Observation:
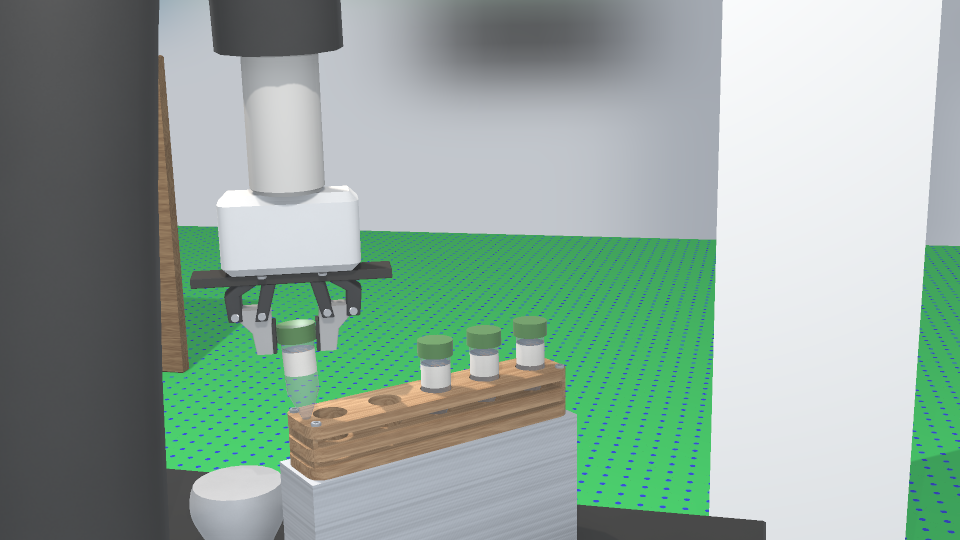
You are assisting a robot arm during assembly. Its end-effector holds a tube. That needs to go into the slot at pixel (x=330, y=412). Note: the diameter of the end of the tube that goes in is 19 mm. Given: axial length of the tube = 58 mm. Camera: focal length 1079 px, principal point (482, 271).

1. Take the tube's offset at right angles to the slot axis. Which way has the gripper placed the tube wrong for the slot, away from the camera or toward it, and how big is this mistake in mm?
Toward the camera, 7.6 mm.

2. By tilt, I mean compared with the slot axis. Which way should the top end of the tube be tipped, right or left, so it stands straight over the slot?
It should be tipped right.

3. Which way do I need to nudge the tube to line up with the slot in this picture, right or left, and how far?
Right, 14.1 mm

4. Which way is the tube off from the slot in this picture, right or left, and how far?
Left, 14.1 mm
